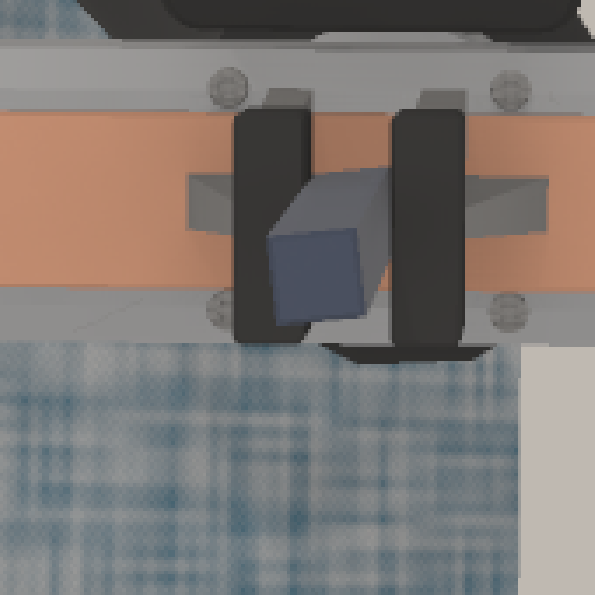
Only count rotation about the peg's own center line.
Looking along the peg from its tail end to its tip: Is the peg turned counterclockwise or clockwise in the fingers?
clockwise
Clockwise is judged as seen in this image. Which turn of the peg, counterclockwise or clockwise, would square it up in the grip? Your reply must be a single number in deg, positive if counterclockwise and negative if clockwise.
-6
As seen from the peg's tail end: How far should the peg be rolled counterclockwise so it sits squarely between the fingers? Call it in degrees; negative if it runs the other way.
6
